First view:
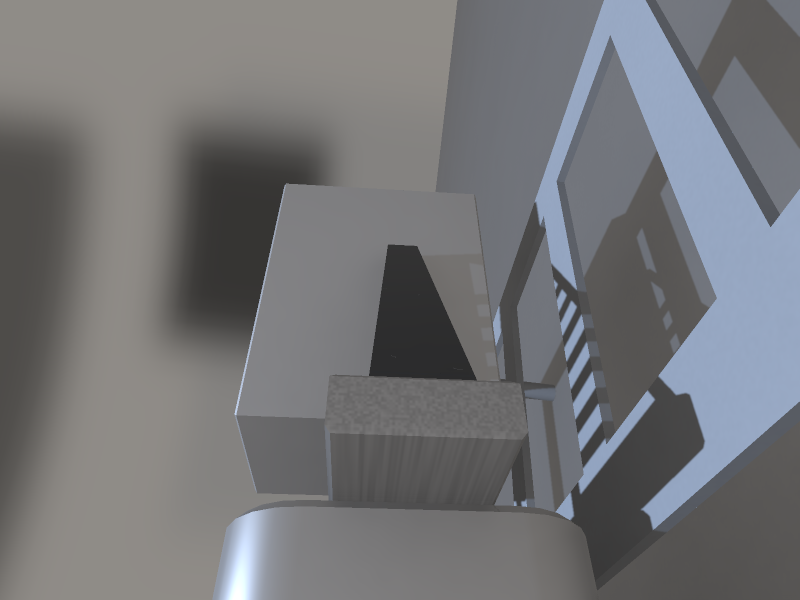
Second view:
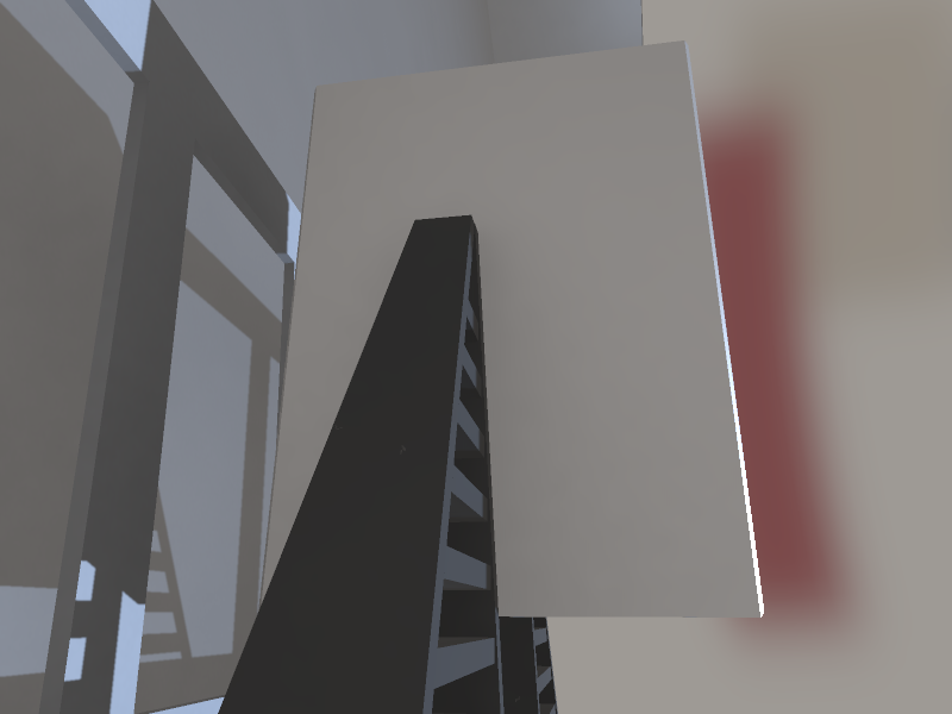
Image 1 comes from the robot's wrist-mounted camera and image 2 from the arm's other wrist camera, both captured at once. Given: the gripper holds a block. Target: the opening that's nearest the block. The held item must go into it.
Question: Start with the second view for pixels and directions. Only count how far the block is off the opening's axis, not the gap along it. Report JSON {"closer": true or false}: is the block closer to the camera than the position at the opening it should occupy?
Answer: {"closer": false}
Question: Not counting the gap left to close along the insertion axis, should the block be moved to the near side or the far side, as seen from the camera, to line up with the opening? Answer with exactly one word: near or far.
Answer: near
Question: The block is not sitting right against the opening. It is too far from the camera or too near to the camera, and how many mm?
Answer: Too far from the camera, by 2.1 mm.
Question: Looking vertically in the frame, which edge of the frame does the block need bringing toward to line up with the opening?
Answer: The bottom edge
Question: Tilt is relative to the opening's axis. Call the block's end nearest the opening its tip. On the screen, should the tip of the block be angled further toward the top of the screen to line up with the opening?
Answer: No
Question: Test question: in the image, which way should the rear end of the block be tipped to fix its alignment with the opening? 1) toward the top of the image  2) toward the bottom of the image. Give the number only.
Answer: 1
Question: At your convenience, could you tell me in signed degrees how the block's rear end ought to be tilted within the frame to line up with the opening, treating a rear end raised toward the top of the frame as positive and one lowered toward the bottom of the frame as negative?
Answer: +3°
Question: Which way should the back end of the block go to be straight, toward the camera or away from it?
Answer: Away from the camera, by 3°.
